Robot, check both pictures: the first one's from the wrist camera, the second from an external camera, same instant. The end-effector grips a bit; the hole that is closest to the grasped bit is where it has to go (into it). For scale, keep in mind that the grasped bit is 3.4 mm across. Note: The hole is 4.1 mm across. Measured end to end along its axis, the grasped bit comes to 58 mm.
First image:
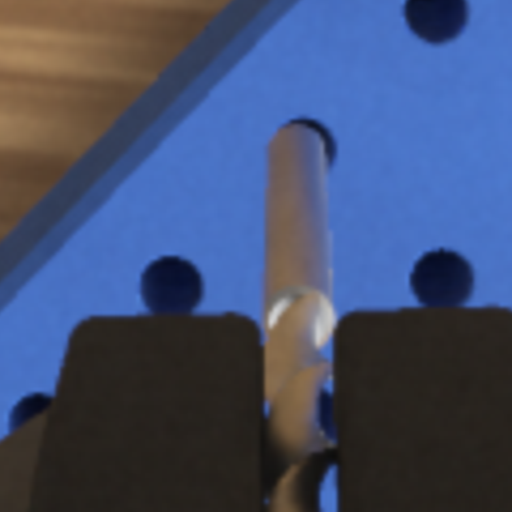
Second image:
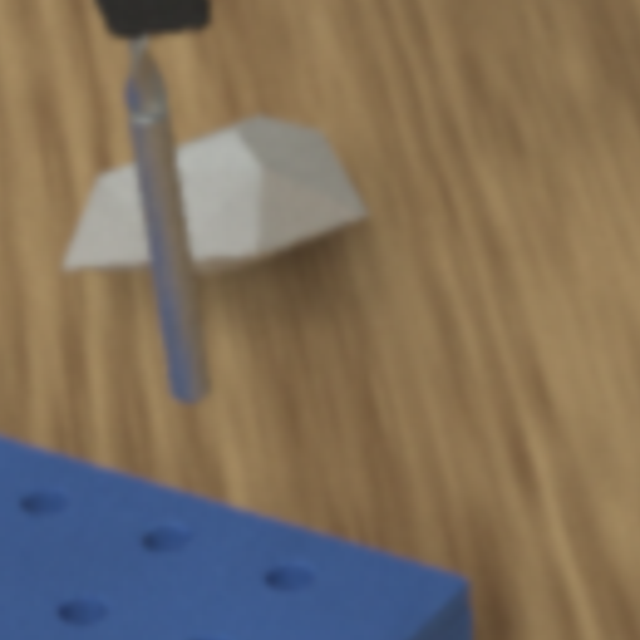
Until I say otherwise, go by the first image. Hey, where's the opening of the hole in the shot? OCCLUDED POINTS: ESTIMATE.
(302, 149)
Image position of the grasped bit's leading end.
(295, 151)
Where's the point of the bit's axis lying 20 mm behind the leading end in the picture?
(297, 275)
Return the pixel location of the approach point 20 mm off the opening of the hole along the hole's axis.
(306, 240)
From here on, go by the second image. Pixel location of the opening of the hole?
(166, 537)
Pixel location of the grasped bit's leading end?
(191, 394)
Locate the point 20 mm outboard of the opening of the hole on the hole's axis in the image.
(147, 330)
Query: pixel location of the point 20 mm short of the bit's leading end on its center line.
(158, 179)
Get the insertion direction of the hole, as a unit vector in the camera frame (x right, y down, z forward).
[-0.03, 0.78, 0.63]
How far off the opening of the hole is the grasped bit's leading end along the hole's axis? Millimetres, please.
13.2 mm
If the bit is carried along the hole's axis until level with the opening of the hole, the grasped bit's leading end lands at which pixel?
(203, 529)
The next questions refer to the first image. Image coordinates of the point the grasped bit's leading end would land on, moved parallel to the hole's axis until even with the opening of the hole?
(294, 99)
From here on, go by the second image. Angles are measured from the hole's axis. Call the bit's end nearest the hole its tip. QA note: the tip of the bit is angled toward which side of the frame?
Right
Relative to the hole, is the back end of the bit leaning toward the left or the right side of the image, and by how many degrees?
Toward the left side, 3.2 degrees
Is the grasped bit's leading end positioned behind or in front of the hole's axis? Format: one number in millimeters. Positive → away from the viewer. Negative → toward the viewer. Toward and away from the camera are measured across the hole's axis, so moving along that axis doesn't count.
1.0
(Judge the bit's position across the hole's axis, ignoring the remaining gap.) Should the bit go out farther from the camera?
No
